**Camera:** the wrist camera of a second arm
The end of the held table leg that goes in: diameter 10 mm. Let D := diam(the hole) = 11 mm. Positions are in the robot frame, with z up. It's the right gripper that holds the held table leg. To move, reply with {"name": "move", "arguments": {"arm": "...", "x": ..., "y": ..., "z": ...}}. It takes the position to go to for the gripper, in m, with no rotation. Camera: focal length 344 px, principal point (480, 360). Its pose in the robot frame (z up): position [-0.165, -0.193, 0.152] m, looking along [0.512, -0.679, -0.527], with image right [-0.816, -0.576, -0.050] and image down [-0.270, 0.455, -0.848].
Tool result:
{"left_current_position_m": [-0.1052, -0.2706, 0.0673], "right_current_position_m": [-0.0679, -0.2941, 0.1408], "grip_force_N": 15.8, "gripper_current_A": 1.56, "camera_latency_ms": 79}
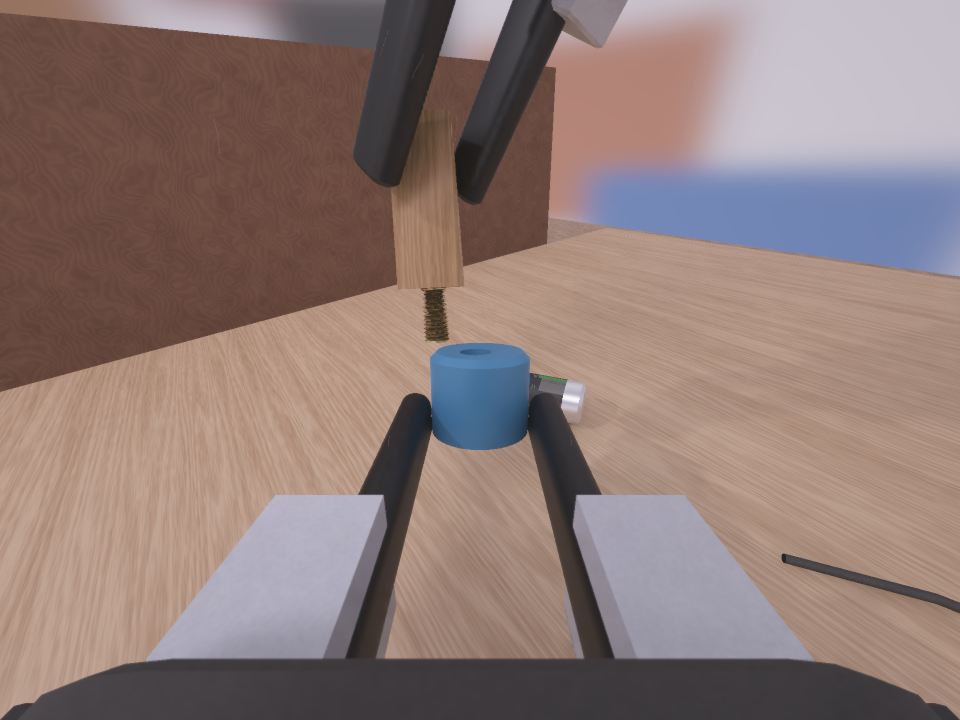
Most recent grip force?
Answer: 15.8 N
